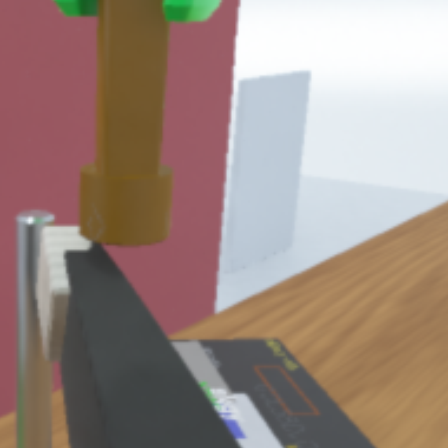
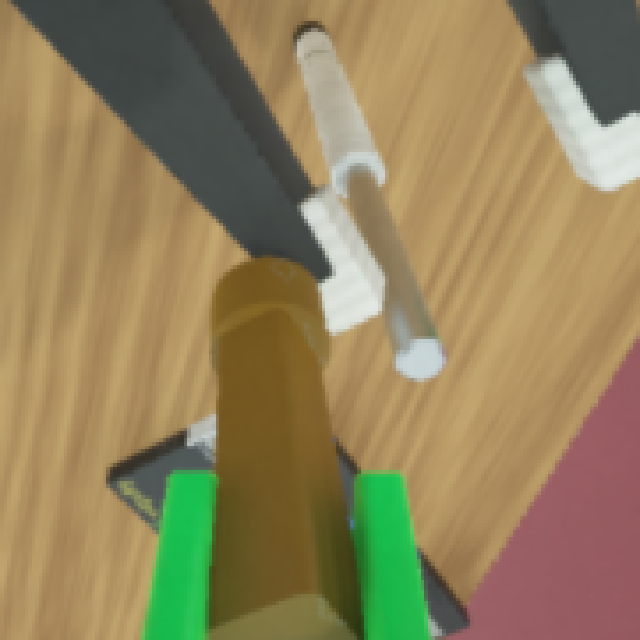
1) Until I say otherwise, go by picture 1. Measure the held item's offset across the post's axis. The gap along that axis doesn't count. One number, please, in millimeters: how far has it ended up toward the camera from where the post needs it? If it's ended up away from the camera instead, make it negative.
+18.1 mm
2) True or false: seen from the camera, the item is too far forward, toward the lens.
True
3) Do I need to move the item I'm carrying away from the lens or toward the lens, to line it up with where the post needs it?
I need to move it away from the lens.
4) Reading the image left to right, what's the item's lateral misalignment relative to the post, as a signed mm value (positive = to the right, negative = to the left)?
+13.7 mm
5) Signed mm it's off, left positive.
-13.7 mm
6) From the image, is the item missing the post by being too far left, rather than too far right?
No
